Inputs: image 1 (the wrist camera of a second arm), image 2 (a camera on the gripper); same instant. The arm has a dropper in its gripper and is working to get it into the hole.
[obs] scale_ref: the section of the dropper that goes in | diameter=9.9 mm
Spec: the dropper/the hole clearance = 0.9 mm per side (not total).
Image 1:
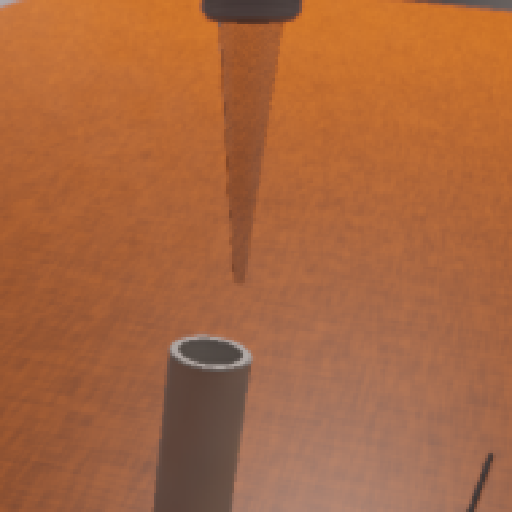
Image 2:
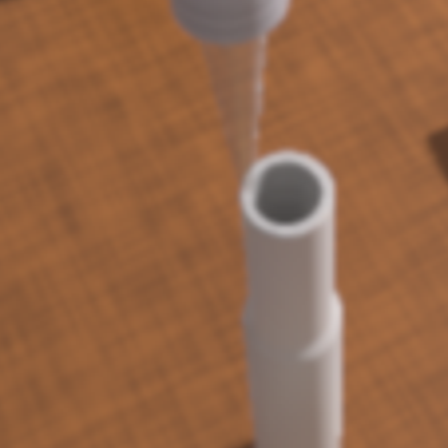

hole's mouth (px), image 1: (210, 351)
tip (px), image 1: (238, 282)
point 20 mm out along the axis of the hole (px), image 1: (222, 247)
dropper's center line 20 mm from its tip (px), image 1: (244, 163)
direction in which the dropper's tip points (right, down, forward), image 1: [0.01, 0.92, 0.40]
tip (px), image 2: (246, 187)
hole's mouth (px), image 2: (286, 192)
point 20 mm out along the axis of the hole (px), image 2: (283, 128)
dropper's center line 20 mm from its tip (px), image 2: (239, 106)
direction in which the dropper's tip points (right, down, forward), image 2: [0.01, 0.73, 0.69]
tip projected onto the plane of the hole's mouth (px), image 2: (250, 241)
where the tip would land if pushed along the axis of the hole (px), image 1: (227, 376)

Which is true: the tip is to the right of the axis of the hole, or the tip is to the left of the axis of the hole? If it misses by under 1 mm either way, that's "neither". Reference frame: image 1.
right

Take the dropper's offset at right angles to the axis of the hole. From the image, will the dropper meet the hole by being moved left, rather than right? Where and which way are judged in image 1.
Yes

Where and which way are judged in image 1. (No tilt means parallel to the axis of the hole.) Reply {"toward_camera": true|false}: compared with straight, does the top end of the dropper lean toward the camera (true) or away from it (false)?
{"toward_camera": false}

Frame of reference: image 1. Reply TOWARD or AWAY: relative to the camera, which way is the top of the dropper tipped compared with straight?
AWAY

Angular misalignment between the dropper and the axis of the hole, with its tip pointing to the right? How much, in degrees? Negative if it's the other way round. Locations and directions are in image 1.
4.3

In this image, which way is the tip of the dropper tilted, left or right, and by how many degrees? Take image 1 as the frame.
Right, 4.3 degrees

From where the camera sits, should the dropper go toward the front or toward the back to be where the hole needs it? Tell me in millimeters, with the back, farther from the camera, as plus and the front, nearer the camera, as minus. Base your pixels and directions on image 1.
+9.6 mm

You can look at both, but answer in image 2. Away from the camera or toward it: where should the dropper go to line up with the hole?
Away from it
